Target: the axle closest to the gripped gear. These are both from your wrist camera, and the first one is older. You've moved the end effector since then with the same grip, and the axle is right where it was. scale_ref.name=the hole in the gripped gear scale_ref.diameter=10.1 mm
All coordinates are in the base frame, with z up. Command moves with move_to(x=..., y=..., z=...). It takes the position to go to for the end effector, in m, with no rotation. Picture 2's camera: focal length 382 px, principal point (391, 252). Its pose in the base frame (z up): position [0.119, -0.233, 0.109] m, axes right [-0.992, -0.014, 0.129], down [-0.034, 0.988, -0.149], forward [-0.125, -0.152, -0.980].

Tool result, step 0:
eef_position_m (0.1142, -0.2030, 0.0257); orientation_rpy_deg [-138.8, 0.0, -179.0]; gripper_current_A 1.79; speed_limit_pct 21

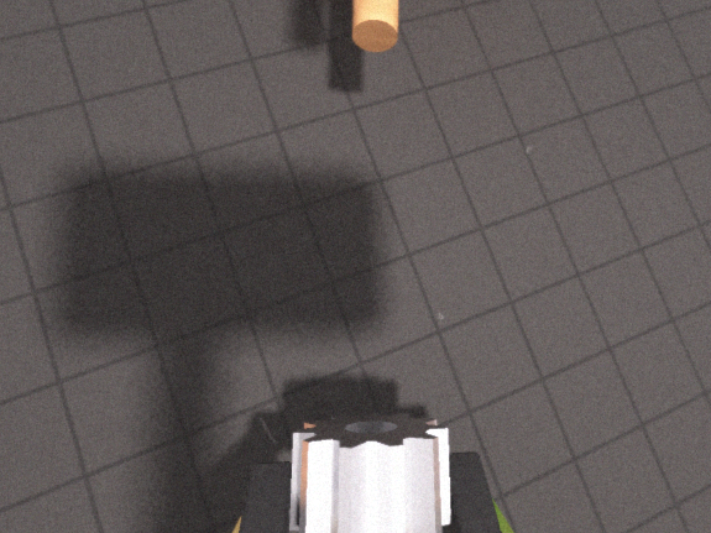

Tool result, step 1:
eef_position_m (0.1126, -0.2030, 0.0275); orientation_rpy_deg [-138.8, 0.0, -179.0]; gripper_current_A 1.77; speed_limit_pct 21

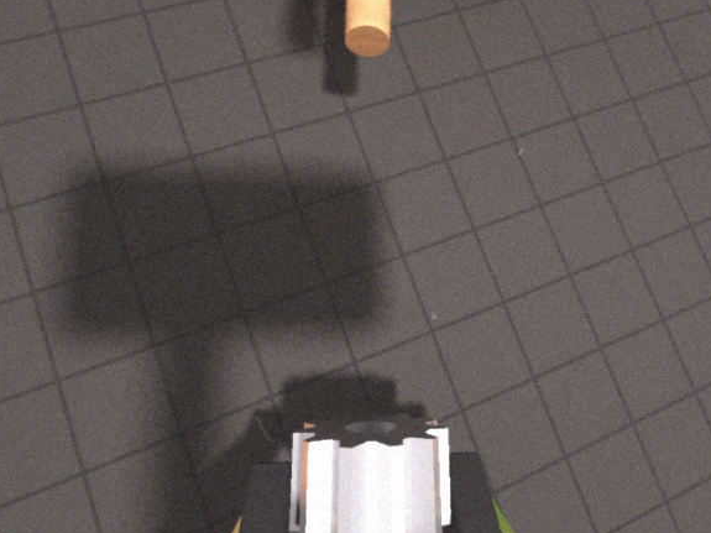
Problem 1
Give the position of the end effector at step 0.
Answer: (0.1142, -0.2030, 0.0257)
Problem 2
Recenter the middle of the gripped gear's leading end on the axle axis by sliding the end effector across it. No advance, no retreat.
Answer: move_to(x=0.1154, y=-0.2030, z=0.0287)
